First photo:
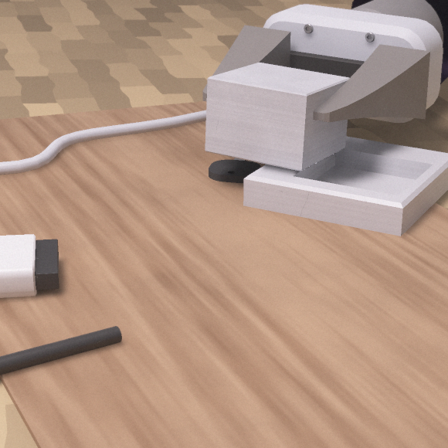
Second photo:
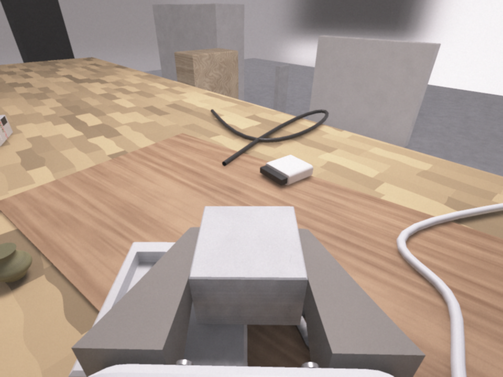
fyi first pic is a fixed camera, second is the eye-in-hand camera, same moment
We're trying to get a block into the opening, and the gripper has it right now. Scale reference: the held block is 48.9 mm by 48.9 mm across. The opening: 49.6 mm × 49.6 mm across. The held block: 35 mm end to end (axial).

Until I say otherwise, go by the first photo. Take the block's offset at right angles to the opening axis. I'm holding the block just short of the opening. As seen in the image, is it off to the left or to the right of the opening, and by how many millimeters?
To the left, 41.1 mm
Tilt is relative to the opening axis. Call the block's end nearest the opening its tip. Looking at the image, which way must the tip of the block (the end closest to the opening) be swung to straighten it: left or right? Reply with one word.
right
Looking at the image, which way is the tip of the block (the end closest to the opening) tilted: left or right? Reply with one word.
left
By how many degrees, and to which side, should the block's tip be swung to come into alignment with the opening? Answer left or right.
2 degrees, right
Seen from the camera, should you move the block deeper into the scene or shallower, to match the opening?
Shallower
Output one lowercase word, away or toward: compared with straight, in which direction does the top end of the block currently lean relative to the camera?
away
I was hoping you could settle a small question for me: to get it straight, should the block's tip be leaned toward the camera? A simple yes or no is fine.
No
